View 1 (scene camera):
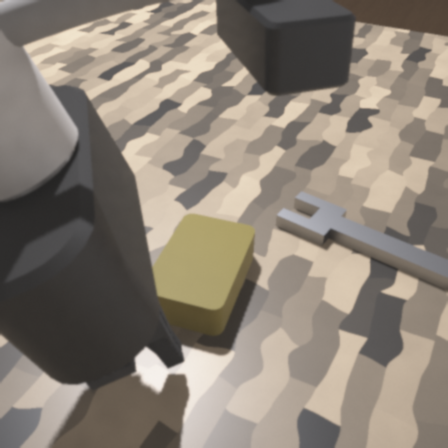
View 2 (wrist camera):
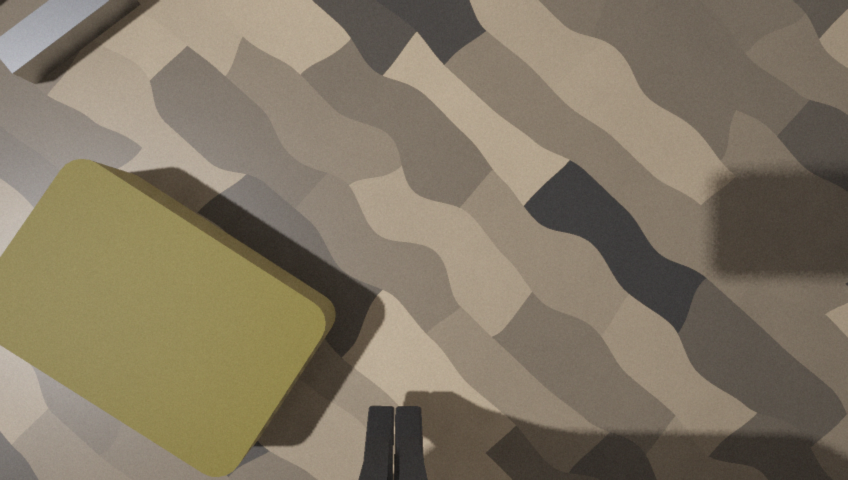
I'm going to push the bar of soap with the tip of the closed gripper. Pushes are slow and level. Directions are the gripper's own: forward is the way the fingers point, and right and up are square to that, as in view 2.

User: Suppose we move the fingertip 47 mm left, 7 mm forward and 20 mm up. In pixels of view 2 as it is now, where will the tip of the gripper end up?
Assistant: (233, 345)

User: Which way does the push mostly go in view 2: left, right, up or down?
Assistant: left

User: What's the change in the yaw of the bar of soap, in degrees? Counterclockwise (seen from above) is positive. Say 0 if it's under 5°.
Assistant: 0

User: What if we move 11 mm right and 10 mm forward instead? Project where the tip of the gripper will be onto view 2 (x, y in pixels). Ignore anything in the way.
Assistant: (431, 402)
